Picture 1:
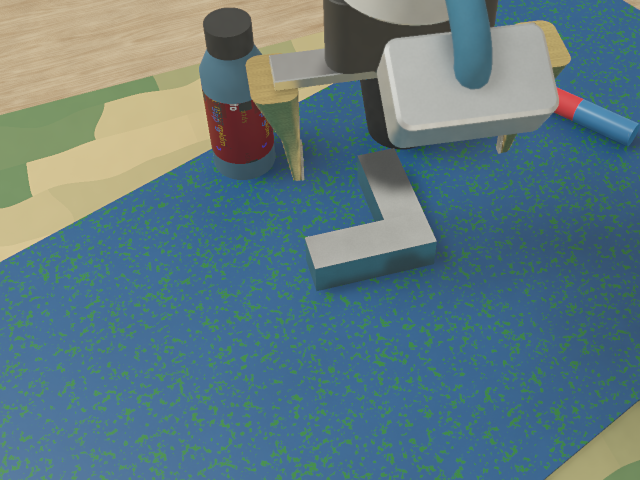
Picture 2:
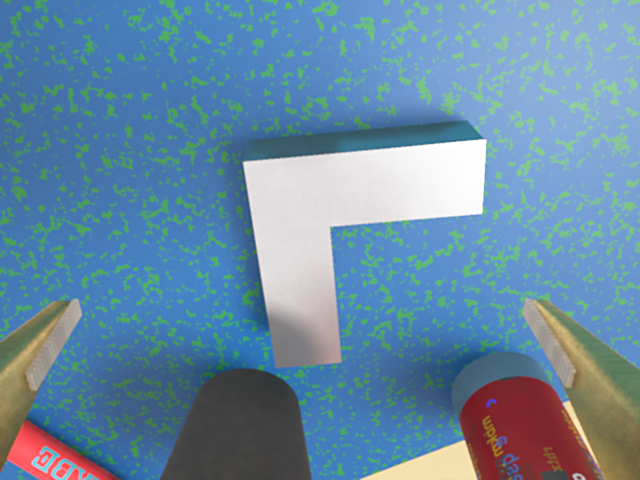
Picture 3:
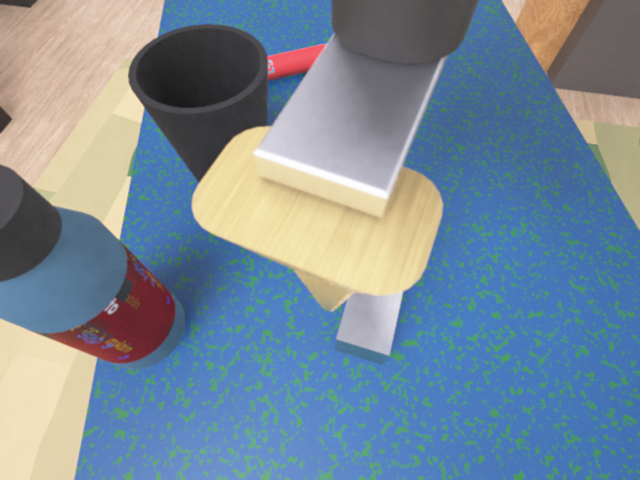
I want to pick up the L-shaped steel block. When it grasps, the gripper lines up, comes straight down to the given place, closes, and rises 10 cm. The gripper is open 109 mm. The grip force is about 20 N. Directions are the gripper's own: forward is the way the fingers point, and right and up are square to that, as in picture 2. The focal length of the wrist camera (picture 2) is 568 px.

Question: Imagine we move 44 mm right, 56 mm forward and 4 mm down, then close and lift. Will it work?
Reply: No
